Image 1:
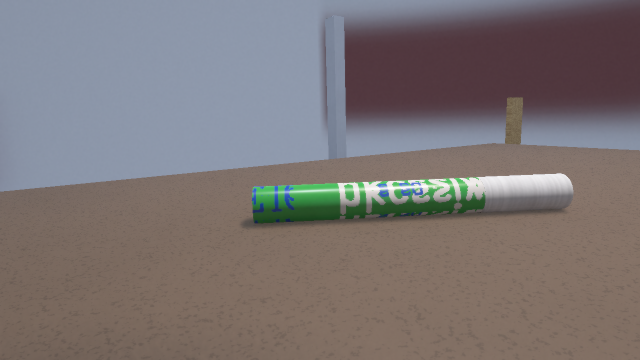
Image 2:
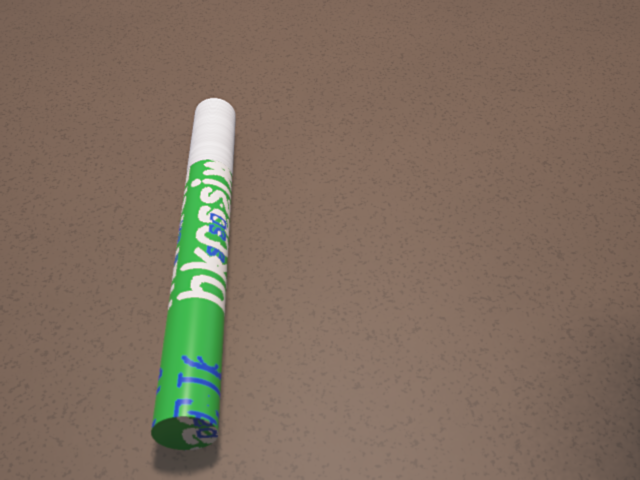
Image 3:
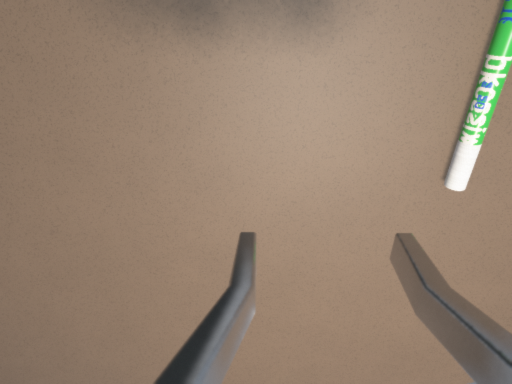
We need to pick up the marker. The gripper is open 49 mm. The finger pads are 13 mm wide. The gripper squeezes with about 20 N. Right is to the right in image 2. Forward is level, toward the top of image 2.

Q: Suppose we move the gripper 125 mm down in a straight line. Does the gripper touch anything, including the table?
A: No.
